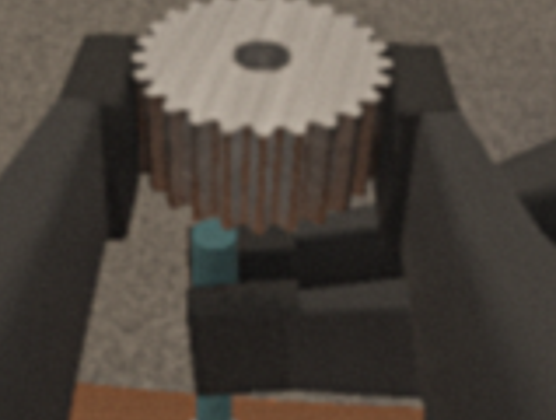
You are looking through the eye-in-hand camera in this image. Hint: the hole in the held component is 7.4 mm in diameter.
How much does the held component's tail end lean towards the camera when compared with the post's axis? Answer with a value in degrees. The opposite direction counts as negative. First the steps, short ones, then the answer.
If it were straight, the held component would be seen about 53° from end-on
It's seen about 52° from end-on
Its tail end leans 53 - 52 = 1° towards the camera, so its leading end points away from the camera
Final answer: 1
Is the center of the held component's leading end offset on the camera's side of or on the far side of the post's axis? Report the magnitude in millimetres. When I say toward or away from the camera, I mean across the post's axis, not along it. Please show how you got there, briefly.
Leading end at (258, 150), post at (213, 233)
Gap along the axis ≈ 24.6 mm
Pushed straight on, it lands at (253, 284)
Its miss has a component of 49.8 px towards the camera
Scale that way ≈ 4.5 px/mm
Offset = 49.8 / 4.5 = 11.1 mm
Final answer: 11.1 mm to the camera's side
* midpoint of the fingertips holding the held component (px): (259, 104)
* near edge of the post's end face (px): (213, 249)
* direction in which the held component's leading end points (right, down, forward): [-0.02, 0.81, 0.59]
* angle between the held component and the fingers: 84°
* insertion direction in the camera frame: [-0.02, 0.83, 0.56]
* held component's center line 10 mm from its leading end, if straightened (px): (260, 86)
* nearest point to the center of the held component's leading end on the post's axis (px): (213, 102)
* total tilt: 2°
